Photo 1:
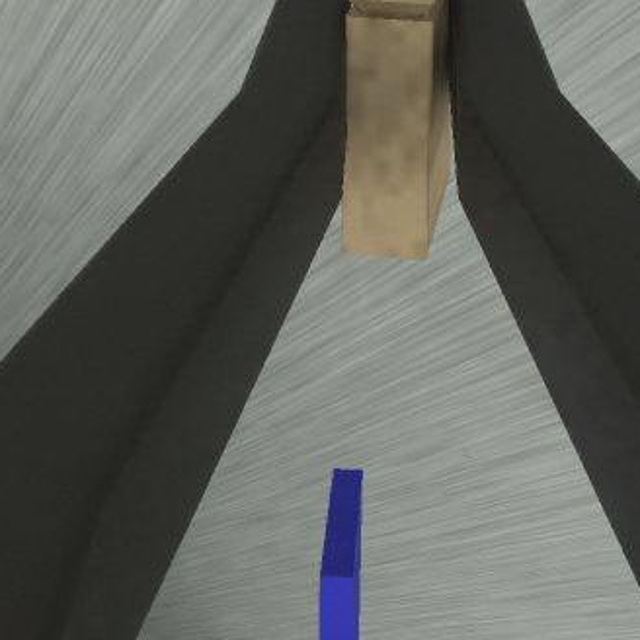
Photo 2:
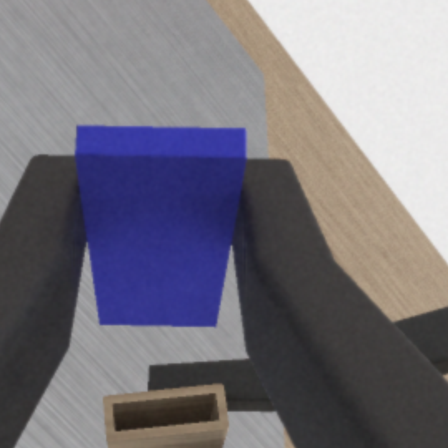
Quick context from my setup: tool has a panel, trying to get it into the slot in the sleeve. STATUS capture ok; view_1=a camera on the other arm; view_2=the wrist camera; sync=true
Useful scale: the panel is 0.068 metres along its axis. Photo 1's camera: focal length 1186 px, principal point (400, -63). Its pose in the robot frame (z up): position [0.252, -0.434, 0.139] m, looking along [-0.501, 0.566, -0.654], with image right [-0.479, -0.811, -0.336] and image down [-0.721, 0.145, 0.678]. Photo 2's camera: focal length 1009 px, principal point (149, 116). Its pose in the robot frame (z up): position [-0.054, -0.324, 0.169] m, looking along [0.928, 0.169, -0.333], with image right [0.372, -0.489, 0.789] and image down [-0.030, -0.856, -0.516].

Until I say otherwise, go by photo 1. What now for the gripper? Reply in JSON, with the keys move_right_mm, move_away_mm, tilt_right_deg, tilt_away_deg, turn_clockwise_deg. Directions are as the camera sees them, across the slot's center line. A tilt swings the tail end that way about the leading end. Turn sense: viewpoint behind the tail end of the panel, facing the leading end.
{"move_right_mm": 6.7, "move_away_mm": -2.3, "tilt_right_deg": 0, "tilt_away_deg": 0, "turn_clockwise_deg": -7}
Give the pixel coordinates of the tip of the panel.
(342, 518)
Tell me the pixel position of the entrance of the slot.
(400, 208)
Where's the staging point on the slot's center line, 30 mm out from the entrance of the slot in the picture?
(394, 421)
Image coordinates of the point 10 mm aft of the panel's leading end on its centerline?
(341, 582)
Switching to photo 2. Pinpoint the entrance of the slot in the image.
(165, 412)
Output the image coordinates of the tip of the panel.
(157, 315)
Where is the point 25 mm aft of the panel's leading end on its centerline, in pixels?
(158, 266)
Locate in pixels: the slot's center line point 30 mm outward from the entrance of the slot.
(167, 375)
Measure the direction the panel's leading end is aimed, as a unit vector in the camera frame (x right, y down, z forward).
[0.00, 0.49, 0.87]
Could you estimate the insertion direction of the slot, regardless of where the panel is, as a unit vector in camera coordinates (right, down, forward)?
[0.00, 0.49, 0.87]
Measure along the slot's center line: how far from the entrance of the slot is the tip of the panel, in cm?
4.64 cm
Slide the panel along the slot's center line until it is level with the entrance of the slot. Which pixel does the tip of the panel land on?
(156, 381)
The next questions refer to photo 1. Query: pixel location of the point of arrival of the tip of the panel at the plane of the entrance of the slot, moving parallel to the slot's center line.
(348, 199)
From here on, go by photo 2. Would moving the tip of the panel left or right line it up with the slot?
right
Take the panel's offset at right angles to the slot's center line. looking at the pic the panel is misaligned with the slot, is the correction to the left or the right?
to the right
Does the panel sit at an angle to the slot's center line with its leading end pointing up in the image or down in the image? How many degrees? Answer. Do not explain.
0 degrees
